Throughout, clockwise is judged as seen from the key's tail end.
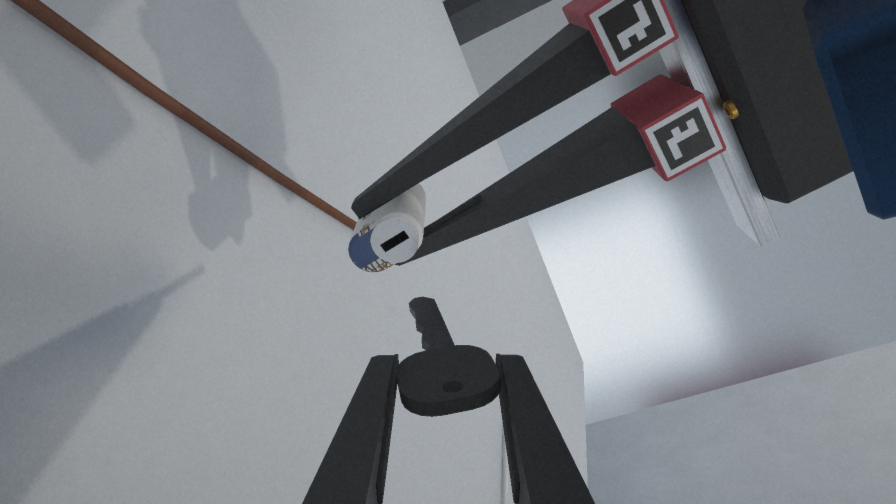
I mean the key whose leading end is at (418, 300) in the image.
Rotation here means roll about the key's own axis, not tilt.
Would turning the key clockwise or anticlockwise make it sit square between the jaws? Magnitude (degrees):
5.6 deg clockwise
